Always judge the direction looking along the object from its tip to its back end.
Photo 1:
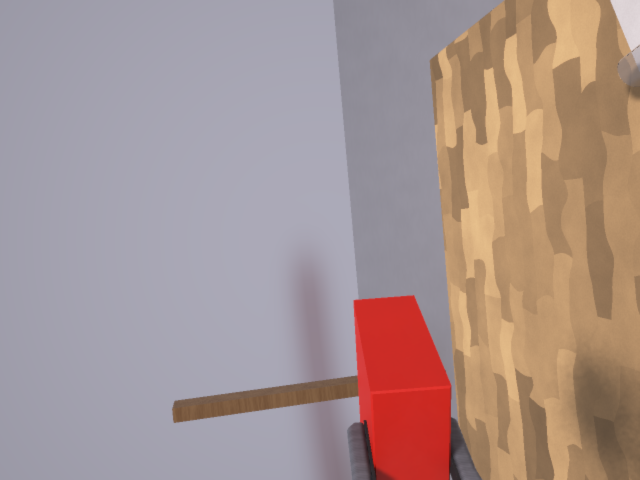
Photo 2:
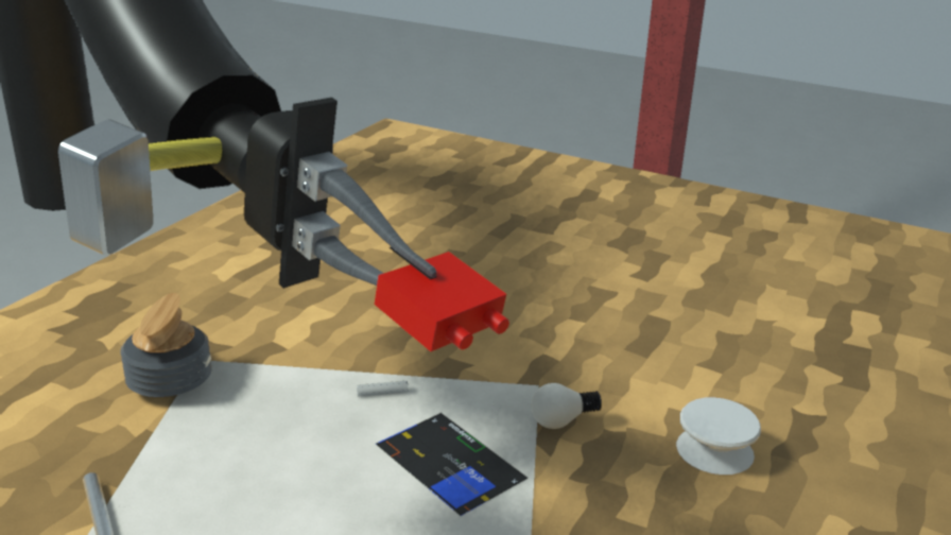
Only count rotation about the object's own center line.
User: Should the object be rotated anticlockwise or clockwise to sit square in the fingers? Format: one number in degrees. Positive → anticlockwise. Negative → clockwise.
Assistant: 0.0
